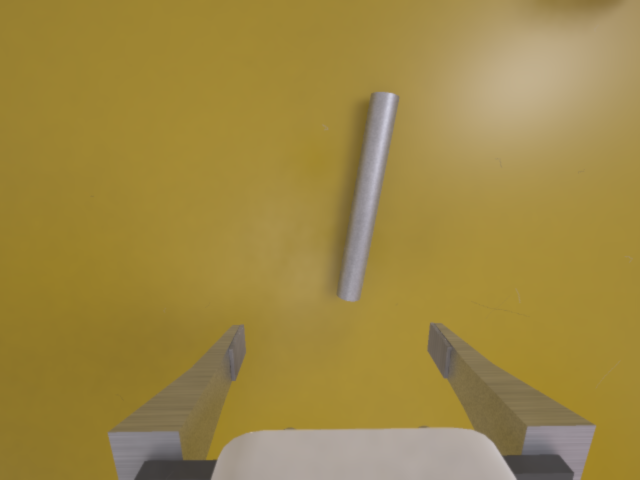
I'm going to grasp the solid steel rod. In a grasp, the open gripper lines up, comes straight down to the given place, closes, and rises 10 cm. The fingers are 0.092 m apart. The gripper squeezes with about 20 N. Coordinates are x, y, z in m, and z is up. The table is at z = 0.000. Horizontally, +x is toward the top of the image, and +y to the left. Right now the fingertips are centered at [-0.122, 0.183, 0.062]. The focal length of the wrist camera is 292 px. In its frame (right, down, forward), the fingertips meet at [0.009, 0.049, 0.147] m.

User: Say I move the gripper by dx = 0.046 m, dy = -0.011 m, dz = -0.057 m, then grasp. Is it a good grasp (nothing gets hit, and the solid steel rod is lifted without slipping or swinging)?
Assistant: Yes

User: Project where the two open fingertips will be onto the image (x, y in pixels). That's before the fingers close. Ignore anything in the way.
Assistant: [278, 224] and [419, 223]

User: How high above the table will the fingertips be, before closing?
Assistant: 0.006 m

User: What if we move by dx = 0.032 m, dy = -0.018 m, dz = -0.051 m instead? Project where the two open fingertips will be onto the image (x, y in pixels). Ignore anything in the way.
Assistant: [289, 248] and [431, 247]

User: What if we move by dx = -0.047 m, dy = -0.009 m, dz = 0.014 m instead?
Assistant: [264, 437] and [448, 434]

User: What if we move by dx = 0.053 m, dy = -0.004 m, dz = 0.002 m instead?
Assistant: [246, 236] and [450, 235]
